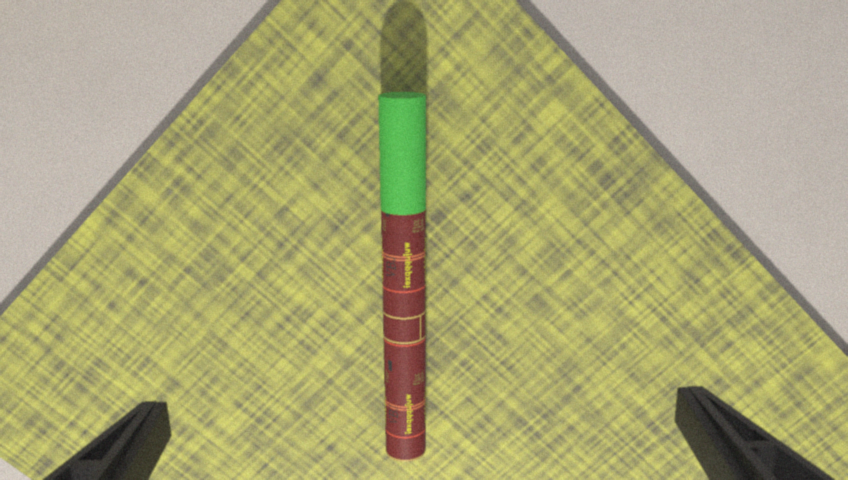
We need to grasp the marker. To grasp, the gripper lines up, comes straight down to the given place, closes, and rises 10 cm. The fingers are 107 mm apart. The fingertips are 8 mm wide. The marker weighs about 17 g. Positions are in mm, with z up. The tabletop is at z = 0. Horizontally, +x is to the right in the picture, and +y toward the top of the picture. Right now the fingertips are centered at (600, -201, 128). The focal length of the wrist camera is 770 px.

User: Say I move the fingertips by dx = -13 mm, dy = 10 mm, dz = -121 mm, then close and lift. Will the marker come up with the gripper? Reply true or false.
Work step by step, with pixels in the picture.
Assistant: Open fingertips: (232, 211) and (532, 203)
Their height above the table: 7 mm
Way in: clear.
The fingers overlap it by 9 mm from their tips.
Width at the pads: 15 mm
Once gripped, the pads press on it head-on.
Weight: about 17 g
Center of mass: (404, 285), 30 mm horizontally from the middle of where it's gripped
The pads can hold that.
Answer: true
